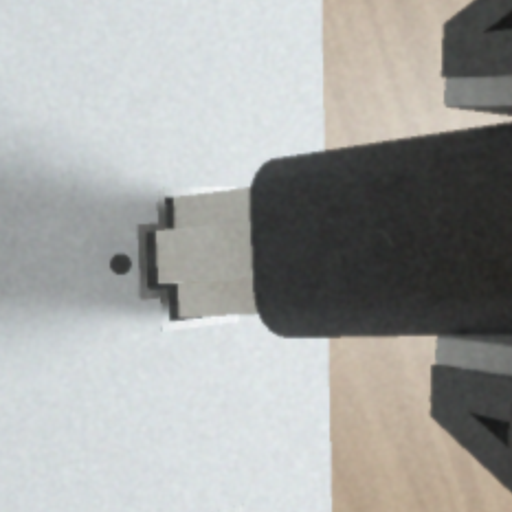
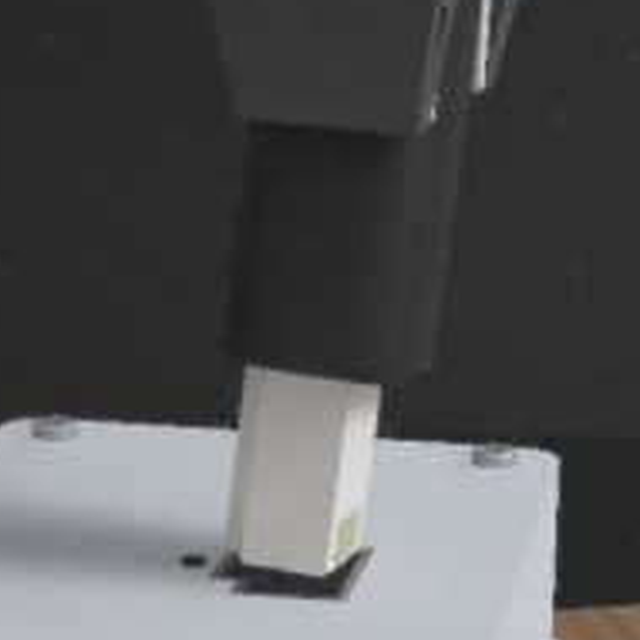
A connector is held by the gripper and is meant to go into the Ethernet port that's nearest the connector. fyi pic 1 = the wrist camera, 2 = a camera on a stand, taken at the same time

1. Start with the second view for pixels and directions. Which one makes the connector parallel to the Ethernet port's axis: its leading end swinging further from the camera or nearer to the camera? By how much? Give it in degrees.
Further, 5°

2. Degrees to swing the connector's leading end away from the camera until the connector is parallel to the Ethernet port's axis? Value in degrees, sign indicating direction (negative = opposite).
+5

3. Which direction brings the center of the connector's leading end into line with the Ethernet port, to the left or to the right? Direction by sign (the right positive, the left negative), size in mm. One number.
+0.3

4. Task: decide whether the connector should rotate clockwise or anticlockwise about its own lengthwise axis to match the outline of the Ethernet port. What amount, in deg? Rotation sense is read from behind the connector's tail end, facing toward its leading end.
Anticlockwise, 4°

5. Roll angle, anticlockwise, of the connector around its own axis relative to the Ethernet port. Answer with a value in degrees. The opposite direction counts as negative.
-4

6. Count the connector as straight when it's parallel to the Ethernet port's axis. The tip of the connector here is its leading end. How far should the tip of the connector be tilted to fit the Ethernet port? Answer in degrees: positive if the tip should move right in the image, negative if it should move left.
+6°

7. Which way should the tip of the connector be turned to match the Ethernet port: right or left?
Right
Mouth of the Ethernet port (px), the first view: (199, 257)
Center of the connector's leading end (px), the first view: (202, 257)
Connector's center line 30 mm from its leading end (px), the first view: (436, 237)
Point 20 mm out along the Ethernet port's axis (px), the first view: (330, 271)
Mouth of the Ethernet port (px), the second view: (303, 570)
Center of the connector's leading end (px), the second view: (300, 557)
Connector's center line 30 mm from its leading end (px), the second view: (352, 167)
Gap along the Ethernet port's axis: 1.0 mm
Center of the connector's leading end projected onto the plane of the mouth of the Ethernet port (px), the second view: (300, 570)
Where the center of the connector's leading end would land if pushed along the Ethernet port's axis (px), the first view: (196, 256)
